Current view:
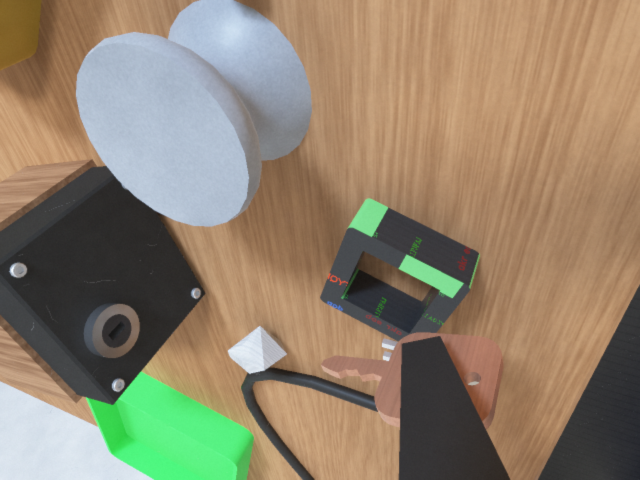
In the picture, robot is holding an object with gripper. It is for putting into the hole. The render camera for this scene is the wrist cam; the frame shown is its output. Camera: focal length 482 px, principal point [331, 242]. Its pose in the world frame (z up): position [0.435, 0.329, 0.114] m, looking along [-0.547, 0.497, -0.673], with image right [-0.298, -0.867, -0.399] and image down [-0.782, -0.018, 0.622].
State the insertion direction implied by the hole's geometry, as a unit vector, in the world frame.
[0.00, 1.00, 0.00]
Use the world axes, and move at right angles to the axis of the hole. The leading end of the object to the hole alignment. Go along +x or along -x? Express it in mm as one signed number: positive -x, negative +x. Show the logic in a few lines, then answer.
Move down in the image ≈ 0.1 mm, along [-0.56, 0.00, 0.83]
Move farther from the camera ≈ -3.1 mm, along [-0.83, 0.00, -0.56]
x: 0.1 × -0.56 + -3.1 × -0.83 = 2.5 mm
Answer: -2.5
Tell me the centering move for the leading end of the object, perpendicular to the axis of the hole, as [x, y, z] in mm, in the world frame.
[2.5, 0.0, 1.8]
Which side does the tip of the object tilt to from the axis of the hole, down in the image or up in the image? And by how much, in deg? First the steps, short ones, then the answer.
Tip at [323, 365]
30 mm back along its center line: [426, 377]
If it were straight, that would be at [427, 382]
The difference has a component of 5.0 px up in the image
At about 4.15 px/mm, that's 5.0 / 4.15 = 1.2 mm
Its back end leans asin(1.2 / 30) = 2° that way, so its tip points down in the image
Answer: down, 2°
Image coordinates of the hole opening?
[117, 330]
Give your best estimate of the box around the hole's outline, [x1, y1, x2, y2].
[108, 321, 125, 340]
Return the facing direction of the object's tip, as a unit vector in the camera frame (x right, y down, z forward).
[-0.86, 0.03, 0.50]
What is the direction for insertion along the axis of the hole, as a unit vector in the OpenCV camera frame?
[-0.87, -0.02, 0.50]
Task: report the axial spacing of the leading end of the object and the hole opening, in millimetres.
85.5 mm
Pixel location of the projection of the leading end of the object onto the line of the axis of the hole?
[318, 364]
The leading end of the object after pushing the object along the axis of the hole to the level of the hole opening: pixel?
[124, 331]
